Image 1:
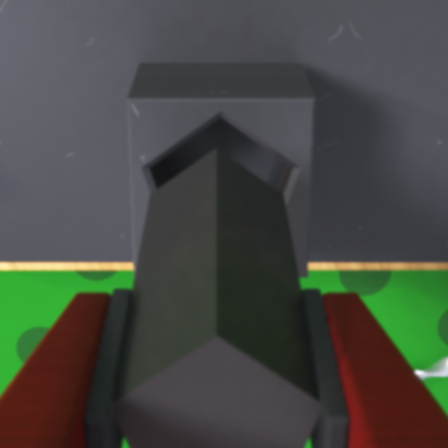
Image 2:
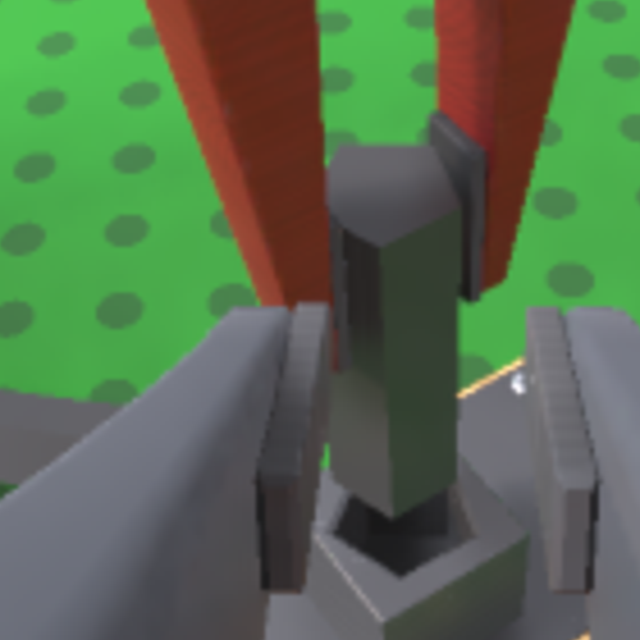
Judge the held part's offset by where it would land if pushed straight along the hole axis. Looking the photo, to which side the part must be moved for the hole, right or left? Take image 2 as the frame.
Right
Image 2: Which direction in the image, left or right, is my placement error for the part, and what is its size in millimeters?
Left, 1.1 mm
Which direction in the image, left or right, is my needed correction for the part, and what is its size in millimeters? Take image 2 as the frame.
Right, 1.1 mm
